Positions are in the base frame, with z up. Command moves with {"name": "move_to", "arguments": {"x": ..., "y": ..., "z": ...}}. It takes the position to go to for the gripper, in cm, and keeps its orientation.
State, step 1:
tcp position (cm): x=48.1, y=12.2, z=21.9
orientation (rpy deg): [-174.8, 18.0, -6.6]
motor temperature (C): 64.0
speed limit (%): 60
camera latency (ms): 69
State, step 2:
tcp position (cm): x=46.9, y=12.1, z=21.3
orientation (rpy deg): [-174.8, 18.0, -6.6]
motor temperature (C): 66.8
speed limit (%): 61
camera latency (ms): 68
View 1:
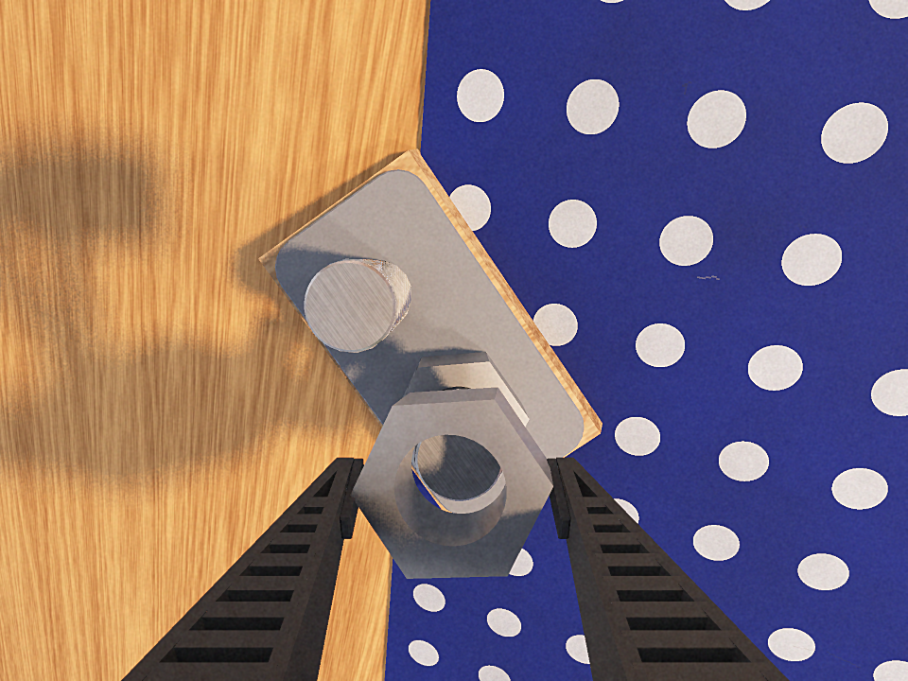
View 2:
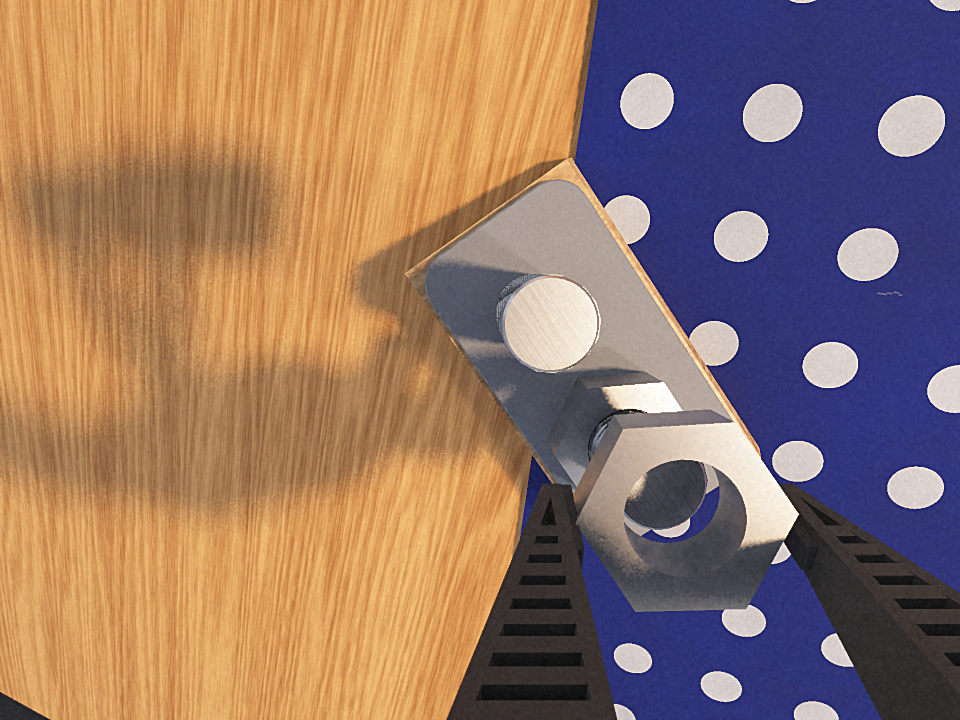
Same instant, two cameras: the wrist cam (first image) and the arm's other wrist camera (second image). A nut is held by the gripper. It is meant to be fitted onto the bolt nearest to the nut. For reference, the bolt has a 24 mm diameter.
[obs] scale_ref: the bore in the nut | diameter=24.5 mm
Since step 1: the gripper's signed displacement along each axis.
x=-1.2, y=-0.1, z=-0.6

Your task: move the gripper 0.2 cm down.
{"name": "move_to", "arguments": {"x": 46.9, "y": 12.1, "z": 21.1}}
